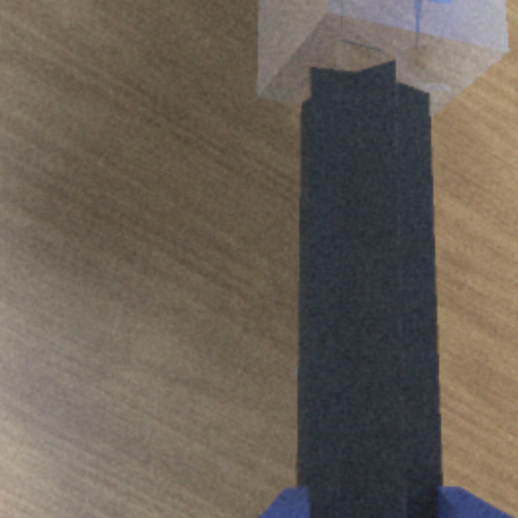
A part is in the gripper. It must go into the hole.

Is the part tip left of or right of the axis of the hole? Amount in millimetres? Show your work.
Tip at (361, 89), hole at (378, 75)
Gap along the axis ≈ 2.9 mm
Pushed straight in, it lands at (361, 71)
Its miss has a component of 16.9 px left
Scale that way ≈ 7.01 px/mm
Offset = 16.9 / 7.01 = 2.4 mm
Answer: left, 2.4 mm

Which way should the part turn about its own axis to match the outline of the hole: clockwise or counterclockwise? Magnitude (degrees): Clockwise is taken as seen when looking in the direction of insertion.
clockwise, 16°

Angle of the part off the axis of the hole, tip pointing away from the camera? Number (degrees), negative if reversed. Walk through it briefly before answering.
If it were straight, the part would be seen about 63° from end-on
It's seen about 64° from end-on
Its back end leans 64 - 63 = 1° away from the camera, so its tip points towards the camera
Answer: -1

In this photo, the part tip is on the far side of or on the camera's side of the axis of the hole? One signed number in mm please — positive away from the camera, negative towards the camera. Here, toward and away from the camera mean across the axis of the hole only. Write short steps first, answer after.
Tip at (361, 89), hole at (378, 75)
Gap along the axis ≈ 2.9 mm
Pushed straight in, it lands at (361, 71)
Its miss has a component of 4.7 px towards the camera
Scale that way ≈ 3.3 px/mm
Offset = 4.7 / 3.3 = 1.4 mm
Answer: -1.4

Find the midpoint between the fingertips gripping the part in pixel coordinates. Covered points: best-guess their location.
(371, 502)

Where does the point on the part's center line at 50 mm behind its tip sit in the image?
(365, 446)

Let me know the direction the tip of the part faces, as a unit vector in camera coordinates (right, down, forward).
[0.00, -0.94, 0.35]

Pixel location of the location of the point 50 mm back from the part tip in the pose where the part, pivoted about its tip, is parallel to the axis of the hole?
(369, 446)

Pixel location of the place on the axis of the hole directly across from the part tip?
(378, 93)
